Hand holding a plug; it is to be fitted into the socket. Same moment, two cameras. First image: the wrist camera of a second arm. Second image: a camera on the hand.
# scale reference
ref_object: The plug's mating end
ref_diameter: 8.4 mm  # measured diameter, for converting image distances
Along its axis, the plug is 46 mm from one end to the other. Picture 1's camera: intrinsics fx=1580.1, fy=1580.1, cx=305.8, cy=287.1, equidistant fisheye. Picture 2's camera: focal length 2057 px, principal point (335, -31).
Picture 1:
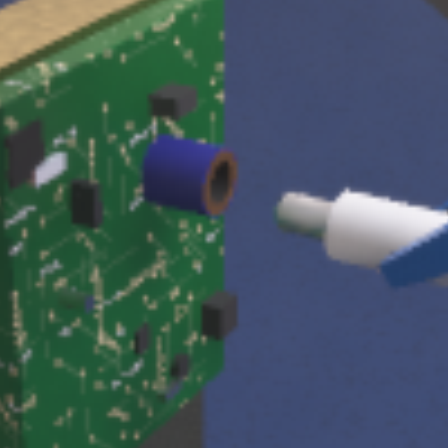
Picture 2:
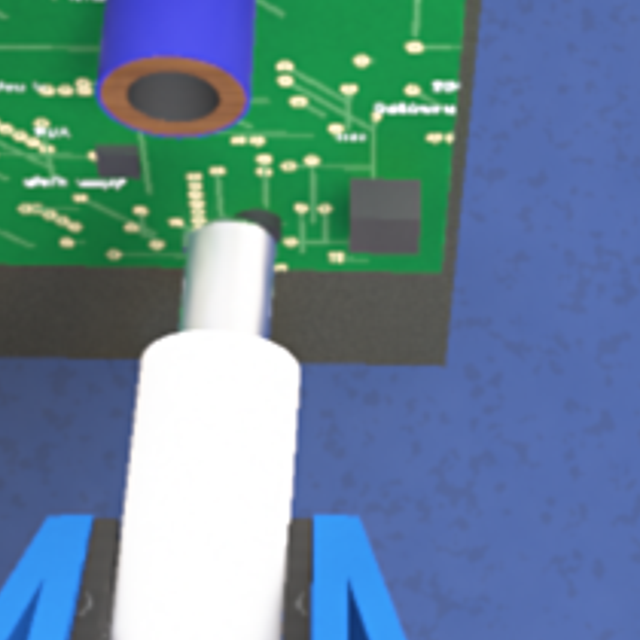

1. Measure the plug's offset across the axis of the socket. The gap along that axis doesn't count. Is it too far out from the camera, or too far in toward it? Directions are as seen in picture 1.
Too far out from the camera, 8.3 mm.
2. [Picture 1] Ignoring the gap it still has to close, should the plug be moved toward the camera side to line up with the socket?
Yes
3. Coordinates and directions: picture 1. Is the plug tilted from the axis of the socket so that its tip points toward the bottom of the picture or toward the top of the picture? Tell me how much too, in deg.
Up, 1 deg
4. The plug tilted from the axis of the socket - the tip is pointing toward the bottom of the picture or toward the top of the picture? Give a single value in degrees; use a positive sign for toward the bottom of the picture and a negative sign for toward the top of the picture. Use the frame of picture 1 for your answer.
-1
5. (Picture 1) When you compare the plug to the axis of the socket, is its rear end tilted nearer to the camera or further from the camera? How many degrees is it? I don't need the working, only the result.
Nearer, 1 deg
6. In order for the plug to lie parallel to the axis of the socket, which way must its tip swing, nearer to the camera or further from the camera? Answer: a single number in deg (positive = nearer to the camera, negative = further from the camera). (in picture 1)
+1
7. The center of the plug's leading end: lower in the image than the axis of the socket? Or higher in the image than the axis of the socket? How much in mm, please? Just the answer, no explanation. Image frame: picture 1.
Lower, 3.0 mm
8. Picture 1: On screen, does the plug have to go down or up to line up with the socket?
Up
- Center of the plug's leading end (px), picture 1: (281, 210)
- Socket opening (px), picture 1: (220, 182)
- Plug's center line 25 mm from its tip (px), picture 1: (389, 236)
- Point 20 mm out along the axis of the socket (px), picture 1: (307, 201)
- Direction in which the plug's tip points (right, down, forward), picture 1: [-0.88, -0.23, 0.41]
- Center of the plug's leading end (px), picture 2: (232, 232)
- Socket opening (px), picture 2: (173, 97)
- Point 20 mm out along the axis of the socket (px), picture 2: (158, 283)
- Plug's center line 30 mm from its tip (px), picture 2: (204, 537)
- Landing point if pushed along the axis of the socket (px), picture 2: (238, 133)
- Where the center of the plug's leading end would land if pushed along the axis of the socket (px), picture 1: (234, 200)
